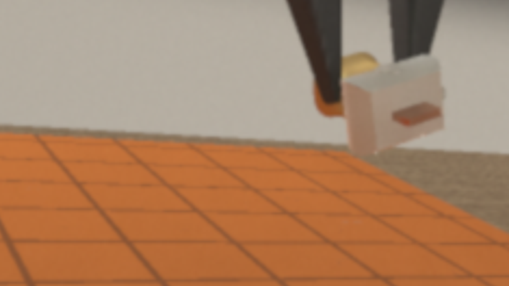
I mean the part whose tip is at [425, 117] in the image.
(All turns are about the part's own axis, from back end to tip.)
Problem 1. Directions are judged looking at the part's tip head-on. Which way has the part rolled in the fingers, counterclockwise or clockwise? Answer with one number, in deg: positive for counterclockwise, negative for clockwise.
19

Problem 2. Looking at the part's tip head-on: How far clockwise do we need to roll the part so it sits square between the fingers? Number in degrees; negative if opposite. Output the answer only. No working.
19

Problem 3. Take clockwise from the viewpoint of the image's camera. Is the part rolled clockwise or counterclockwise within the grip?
counterclockwise
